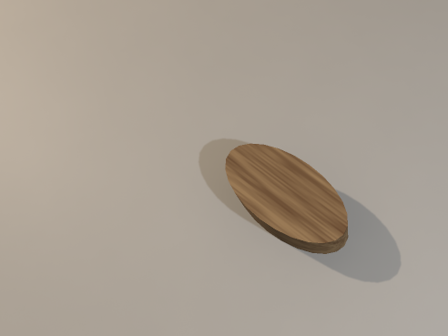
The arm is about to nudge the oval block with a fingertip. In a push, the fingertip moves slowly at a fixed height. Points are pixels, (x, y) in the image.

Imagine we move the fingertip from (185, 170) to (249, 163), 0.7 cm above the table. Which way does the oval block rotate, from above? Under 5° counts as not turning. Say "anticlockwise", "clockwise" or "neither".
clockwise

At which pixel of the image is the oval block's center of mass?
(287, 198)
